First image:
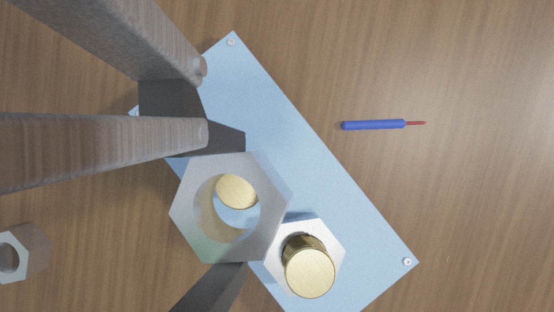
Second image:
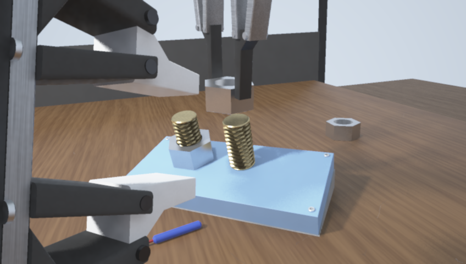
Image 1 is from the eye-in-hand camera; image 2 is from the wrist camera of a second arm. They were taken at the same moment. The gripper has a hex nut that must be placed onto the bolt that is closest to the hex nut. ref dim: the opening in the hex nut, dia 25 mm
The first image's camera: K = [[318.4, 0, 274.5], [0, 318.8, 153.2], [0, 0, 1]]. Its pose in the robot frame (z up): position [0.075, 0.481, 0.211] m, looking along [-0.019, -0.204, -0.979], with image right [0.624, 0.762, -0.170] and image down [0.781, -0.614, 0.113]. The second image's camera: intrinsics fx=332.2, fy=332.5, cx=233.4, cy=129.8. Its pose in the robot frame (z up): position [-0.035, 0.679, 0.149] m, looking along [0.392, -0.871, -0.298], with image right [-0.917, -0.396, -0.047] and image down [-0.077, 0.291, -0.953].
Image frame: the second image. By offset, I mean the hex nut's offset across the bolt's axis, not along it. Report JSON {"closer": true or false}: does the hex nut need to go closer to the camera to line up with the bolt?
{"closer": true}

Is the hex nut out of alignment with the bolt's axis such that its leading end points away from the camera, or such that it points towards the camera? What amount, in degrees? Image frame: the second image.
towards, 8°

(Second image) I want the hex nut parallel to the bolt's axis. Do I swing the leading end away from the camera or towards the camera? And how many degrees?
away, 8°
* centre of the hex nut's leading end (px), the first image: (241, 199)
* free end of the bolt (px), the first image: (239, 184)
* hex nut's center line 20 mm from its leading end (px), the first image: (226, 208)
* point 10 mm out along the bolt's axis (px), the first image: (237, 186)
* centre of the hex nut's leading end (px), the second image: (228, 106)
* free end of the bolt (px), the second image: (235, 119)
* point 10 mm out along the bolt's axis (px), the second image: (234, 109)
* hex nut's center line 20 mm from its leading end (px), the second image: (228, 82)
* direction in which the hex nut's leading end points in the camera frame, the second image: [0.01, 0.93, 0.37]
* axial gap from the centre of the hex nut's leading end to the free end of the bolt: 11.5 mm
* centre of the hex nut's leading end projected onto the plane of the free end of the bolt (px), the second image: (230, 118)
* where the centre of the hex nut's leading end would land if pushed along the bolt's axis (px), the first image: (243, 196)

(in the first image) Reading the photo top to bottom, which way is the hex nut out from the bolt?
Toward the bottom

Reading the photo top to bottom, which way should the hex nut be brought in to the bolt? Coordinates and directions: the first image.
Toward the top
